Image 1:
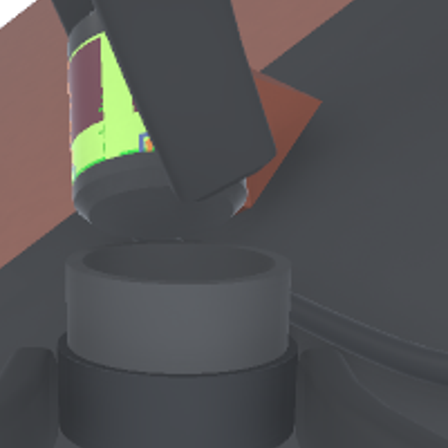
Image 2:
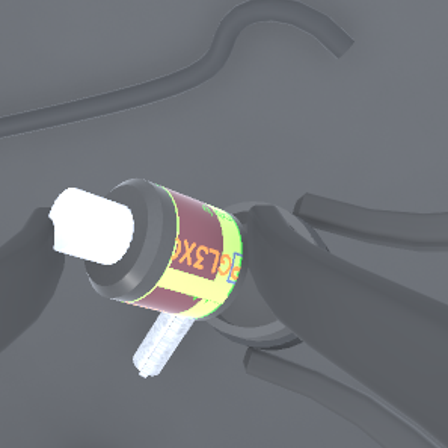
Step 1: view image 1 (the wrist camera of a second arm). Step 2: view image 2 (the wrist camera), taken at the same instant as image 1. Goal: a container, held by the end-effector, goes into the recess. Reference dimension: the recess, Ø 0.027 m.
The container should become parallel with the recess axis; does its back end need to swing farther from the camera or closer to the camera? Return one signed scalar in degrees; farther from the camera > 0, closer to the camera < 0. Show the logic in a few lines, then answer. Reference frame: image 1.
If it were straight, the container would be seen about 81° from end-on
It's seen about 111° from end-on
Its back end leans 111 - 81 = 30° farther from the camera, so its leading end points closer to the camera
Answer: -30

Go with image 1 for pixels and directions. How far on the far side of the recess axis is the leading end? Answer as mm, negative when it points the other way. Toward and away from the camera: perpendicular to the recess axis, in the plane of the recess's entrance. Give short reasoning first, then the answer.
Image 1: leading end at (161, 214), recess at (179, 260)
Image 2: leading end at (213, 266), recess at (249, 268)
Let g be the gap along the axis, d the offset away from image 1's camera, and s the offset to the right in image 1
s ≈ -2.6 mm
In image 1 it looks 6.5 mm out along the axis: 0.98 g + 0.19 d = 6.5
In image 2 it looks 6.6 mm out along the axis: 0.28 g + 0.92 d + 0.29 s = 6.6
Solving: g = 5.4 mm, d = 6.3 mm
Answer: +6.3

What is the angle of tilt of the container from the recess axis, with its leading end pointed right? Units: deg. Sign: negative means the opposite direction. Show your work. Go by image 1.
Leading end at (161, 214)
10 mm back along its center line: (157, 149)
If it were straight, that would be at (162, 143)
The difference has a component of 4.4 px left
At about 6.99 px/mm, that's 4.4 / 6.99 = 0.6 mm
Its back end leans asin(0.6 / 10) = 3° that way, so its leading end points right
Answer: +3
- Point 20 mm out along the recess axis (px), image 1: (181, 112)
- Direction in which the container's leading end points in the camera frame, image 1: [0.06, 0.98, -0.18]
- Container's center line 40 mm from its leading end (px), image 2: (66, 219)
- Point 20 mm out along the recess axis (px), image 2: (226, 252)
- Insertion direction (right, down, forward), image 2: [0.35, 0.21, 0.91]
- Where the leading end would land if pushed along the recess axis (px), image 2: (220, 270)
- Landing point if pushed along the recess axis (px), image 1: (161, 251)

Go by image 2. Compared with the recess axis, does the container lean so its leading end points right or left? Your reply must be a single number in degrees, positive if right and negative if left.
+29

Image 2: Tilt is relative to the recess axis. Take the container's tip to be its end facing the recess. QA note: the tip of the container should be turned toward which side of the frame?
Left

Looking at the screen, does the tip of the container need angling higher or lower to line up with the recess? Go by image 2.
Higher
